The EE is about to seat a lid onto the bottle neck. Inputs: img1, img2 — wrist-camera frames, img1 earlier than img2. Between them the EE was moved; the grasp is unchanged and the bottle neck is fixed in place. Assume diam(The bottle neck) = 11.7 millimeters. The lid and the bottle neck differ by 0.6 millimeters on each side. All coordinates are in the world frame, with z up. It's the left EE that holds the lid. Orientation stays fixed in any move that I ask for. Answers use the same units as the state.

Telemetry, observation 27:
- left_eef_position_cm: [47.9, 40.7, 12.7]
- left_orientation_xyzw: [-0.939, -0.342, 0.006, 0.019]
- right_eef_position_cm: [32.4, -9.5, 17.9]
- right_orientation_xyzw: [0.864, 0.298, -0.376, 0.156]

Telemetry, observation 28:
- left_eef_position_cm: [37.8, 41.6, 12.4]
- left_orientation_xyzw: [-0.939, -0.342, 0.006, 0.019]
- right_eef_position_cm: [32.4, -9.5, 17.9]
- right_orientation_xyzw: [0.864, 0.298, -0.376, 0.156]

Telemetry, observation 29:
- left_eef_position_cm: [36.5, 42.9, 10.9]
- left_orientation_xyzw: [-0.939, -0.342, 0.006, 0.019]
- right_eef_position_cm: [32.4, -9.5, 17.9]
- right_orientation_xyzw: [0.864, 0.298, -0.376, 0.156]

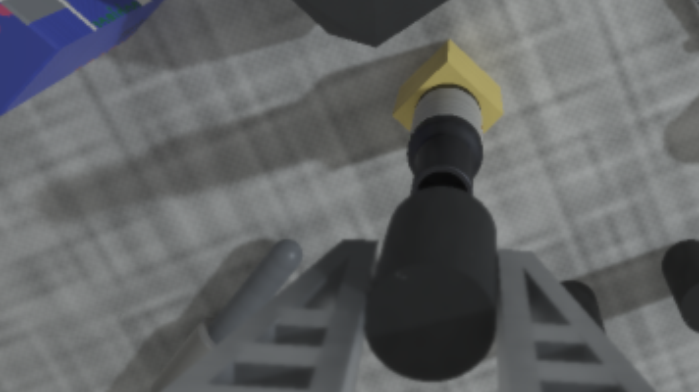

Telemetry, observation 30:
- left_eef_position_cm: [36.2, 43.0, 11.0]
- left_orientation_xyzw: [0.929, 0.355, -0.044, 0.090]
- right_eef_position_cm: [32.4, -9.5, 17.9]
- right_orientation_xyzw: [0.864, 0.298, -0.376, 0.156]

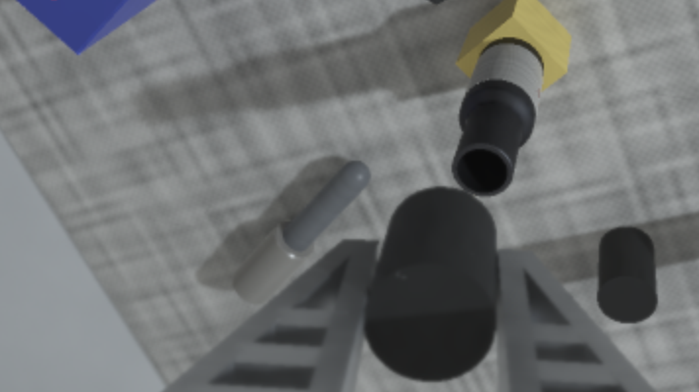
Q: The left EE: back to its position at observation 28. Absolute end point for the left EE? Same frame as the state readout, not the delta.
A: [37.8, 41.6, 12.4]
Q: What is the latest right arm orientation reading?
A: [0.864, 0.298, -0.376, 0.156]
